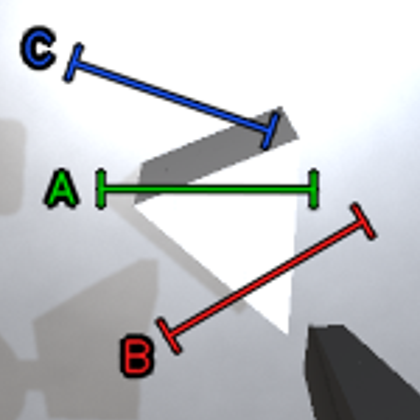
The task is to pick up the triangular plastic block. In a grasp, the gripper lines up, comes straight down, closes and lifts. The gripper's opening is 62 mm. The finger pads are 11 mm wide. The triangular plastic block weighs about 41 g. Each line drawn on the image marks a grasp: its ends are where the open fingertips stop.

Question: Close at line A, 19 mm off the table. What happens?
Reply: It's held firmly, and lifts cleanly.
